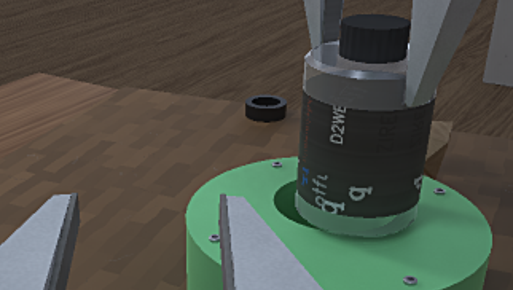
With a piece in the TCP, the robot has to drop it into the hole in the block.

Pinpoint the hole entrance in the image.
(335, 201)
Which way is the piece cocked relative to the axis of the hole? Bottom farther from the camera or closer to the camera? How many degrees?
0.0 degrees
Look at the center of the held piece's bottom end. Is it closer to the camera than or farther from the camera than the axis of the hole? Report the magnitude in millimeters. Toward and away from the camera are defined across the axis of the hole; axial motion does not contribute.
closer, 9.7 mm
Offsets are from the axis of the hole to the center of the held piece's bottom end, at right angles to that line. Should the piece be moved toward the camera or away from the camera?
away from the camera
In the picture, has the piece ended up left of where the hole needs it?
No
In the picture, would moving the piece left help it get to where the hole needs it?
Yes
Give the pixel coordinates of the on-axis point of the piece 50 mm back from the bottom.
(367, 92)
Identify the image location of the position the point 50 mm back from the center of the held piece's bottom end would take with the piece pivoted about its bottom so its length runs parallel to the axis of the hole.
(367, 92)
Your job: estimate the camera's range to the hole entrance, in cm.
30.5 cm
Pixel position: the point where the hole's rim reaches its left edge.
(273, 196)
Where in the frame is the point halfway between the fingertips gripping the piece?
(366, 83)
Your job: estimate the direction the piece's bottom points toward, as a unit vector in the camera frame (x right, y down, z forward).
[0.02, 0.88, 0.47]
